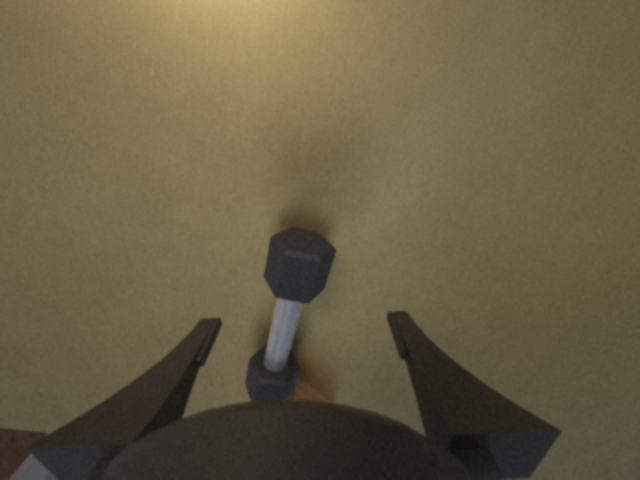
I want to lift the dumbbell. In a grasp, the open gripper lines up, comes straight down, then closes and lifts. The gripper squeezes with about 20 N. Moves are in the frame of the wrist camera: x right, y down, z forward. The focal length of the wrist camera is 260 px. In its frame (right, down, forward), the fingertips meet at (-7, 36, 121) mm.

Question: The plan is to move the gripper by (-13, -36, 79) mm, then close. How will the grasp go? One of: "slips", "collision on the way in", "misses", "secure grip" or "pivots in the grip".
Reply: slips
